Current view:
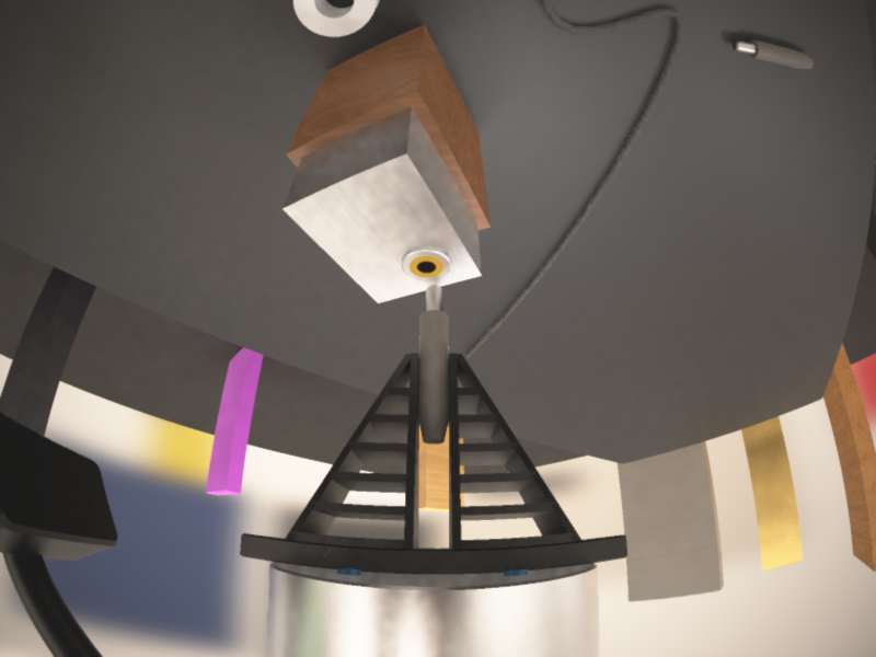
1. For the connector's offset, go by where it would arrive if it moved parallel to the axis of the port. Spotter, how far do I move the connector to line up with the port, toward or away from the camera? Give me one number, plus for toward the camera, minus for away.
+10.6 mm
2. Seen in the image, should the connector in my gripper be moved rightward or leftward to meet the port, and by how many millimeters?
Leftward, 2.5 mm
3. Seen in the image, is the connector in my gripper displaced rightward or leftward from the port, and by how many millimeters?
Rightward, 2.5 mm
